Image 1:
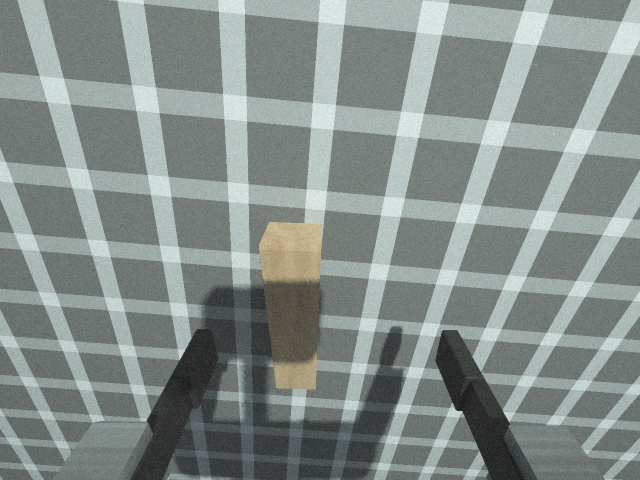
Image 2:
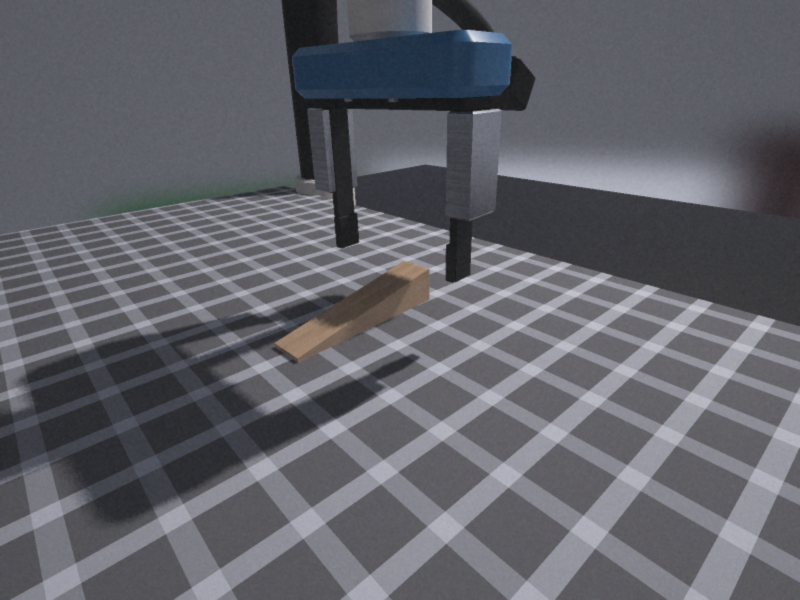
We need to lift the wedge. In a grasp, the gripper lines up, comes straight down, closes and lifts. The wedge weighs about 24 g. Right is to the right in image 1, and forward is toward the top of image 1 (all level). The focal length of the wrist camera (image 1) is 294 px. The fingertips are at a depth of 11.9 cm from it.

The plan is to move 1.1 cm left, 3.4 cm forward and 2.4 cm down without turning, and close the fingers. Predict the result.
It's held firmly, and lifts cleanly.
